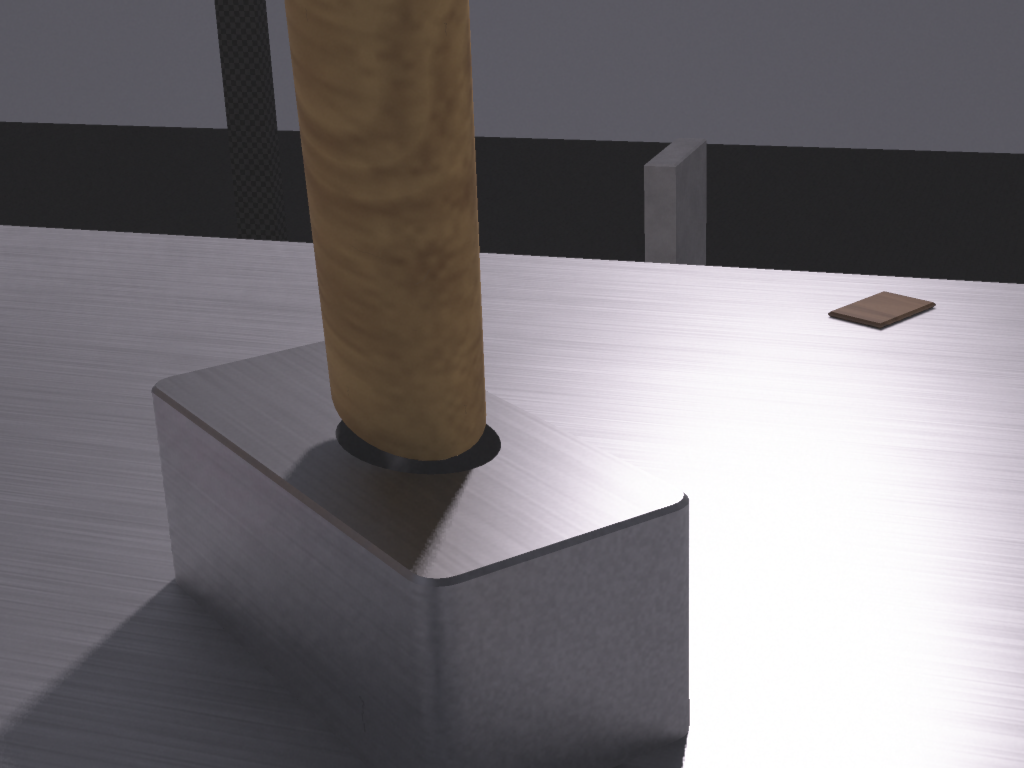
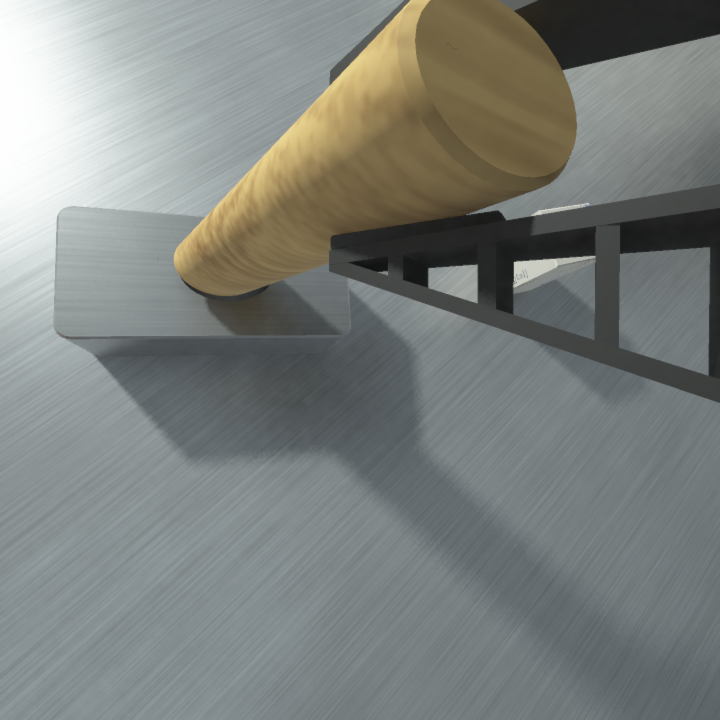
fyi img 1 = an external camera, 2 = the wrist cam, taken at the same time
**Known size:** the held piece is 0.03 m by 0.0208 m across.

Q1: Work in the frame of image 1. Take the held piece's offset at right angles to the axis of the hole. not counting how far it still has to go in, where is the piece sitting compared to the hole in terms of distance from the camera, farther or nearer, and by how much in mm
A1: farther, 2 mm
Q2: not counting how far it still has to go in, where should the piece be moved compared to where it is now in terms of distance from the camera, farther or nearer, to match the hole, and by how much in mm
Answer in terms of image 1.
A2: nearer, 2 mm
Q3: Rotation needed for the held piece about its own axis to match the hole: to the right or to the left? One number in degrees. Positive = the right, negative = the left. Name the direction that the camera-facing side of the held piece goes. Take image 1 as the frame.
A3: 0.0
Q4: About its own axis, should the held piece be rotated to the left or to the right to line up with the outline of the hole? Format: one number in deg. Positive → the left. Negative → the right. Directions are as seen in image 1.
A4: 0.0
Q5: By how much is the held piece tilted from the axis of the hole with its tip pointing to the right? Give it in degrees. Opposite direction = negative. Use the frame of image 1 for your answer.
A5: +0.6
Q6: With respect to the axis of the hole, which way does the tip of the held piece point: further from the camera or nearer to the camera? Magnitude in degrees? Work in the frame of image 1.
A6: Further, 18.2°
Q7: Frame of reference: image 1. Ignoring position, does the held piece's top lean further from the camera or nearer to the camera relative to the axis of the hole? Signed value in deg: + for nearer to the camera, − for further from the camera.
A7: +18.2
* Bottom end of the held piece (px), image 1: (408, 407)
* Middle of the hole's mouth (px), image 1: (417, 436)
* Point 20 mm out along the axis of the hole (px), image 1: (408, 311)
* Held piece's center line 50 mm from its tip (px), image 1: (384, 114)
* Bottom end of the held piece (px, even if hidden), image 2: (220, 265)
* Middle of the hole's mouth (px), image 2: (227, 269)
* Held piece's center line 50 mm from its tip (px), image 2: (279, 230)
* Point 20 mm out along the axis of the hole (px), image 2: (228, 247)
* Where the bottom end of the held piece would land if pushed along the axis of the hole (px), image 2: (220, 269)
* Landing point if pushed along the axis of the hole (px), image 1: (409, 432)
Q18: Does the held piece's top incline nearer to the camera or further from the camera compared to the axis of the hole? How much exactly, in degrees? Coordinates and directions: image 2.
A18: Nearer, 9.1°
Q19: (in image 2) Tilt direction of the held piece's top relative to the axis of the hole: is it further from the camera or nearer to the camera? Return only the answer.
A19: Nearer
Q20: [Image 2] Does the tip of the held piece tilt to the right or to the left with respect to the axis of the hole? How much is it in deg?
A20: Left, 15.8°
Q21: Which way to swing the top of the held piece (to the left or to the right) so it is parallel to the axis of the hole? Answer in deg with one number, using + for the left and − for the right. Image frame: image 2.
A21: +15.8
